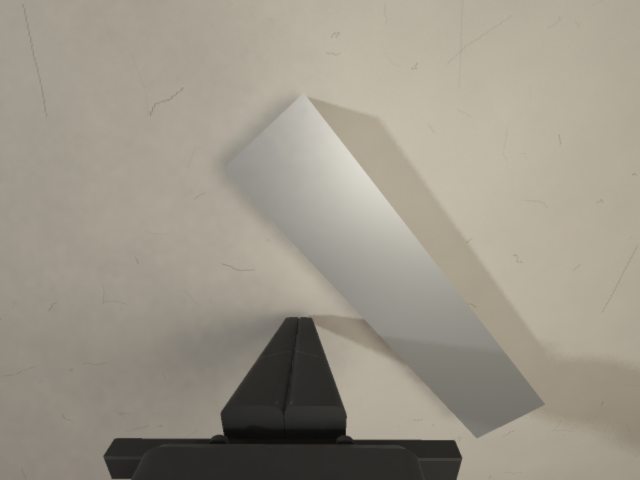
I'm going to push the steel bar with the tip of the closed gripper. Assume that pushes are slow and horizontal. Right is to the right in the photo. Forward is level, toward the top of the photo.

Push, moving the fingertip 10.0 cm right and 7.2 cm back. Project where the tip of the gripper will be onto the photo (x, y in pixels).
(476, 424)

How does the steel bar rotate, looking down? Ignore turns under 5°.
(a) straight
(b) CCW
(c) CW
a

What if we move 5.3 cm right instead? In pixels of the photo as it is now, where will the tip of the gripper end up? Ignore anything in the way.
(407, 320)

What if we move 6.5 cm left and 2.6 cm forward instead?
(156, 272)

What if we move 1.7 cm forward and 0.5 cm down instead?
(298, 284)

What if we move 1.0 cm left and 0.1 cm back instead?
(278, 321)
